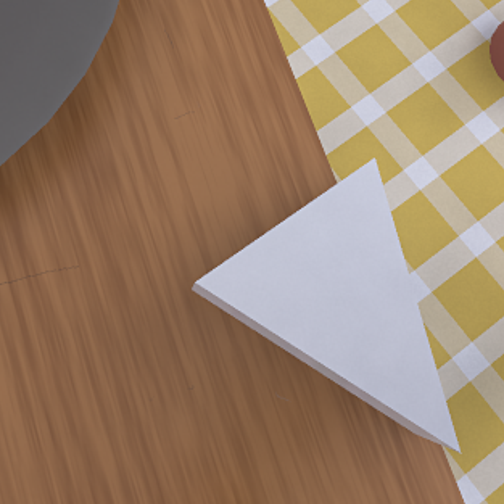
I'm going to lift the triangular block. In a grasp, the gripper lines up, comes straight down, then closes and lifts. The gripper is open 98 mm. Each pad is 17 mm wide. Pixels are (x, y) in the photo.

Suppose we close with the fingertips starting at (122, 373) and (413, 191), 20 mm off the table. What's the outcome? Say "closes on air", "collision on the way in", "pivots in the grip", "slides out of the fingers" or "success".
success
